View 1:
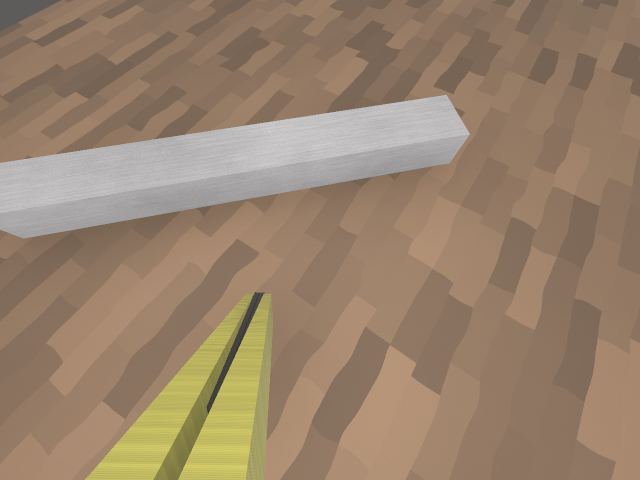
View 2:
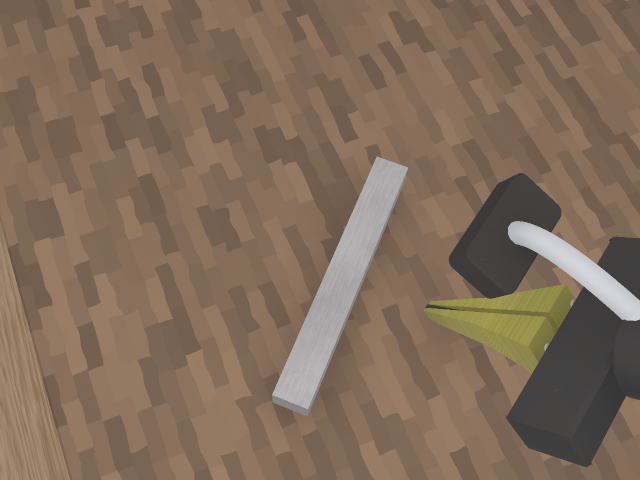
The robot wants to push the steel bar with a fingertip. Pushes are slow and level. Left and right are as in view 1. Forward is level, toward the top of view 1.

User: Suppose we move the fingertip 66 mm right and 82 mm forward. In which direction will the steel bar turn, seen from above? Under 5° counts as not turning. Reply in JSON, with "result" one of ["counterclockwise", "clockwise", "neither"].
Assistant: {"result": "counterclockwise"}

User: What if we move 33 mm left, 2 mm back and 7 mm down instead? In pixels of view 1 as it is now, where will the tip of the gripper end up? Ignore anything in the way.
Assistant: [178, 311]

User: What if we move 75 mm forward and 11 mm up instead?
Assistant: [271, 126]
